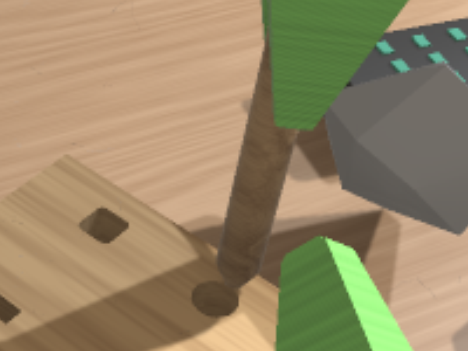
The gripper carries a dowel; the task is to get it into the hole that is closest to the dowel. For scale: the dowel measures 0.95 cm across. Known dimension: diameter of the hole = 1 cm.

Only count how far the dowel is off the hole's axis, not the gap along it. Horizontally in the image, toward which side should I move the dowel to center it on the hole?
The left.
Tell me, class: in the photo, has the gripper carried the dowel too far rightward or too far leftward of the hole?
It has carried it too far rightward.
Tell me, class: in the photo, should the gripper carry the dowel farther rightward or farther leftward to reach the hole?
It should carry it farther leftward.
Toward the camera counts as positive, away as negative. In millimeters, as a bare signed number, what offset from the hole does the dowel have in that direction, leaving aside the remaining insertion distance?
-5.2
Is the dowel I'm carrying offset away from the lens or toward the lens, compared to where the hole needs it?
It's offset away from the lens.
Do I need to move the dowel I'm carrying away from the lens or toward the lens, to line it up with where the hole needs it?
I need to move it toward the lens.
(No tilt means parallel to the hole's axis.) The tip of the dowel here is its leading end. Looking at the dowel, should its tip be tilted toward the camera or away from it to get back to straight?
away
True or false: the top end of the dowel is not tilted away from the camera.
False
